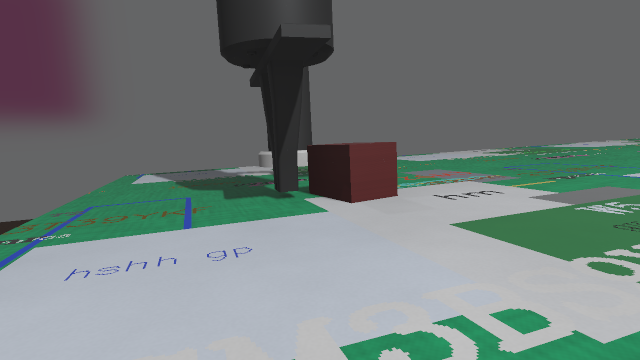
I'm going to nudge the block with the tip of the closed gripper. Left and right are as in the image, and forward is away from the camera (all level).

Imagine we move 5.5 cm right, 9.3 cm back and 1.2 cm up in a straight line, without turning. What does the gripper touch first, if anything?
Nothing
